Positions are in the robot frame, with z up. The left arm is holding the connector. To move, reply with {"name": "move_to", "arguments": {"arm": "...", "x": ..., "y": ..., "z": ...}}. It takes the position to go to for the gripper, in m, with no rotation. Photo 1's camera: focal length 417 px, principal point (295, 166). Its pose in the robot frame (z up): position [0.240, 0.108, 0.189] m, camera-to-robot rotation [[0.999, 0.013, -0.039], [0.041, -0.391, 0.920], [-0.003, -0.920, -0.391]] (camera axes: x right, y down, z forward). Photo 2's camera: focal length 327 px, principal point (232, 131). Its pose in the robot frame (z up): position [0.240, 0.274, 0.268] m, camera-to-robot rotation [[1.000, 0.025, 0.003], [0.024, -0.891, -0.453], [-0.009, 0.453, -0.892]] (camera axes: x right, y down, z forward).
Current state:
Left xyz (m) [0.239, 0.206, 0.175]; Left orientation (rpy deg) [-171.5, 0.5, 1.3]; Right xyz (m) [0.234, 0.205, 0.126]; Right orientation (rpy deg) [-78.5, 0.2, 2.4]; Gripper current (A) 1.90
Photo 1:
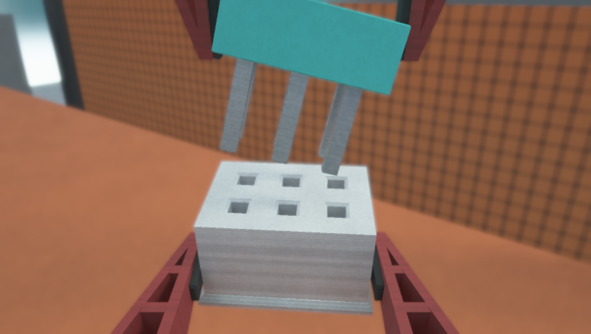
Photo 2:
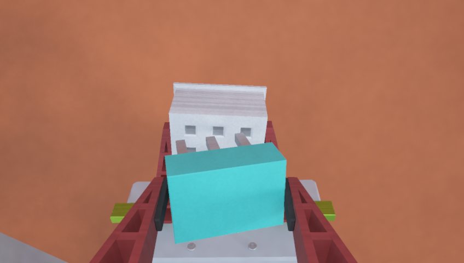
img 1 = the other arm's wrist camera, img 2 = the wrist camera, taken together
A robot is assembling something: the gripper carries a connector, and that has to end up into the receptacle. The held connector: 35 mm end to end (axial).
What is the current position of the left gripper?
[0.239, 0.206, 0.175]
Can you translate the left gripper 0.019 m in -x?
{"name": "move_to", "arguments": {"arm": "left", "x": 0.220, "y": 0.206, "z": 0.175}}
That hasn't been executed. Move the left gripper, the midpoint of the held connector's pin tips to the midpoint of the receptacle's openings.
{"name": "move_to", "arguments": {"arm": "left", "x": 0.241, "y": 0.205, "z": 0.164}}
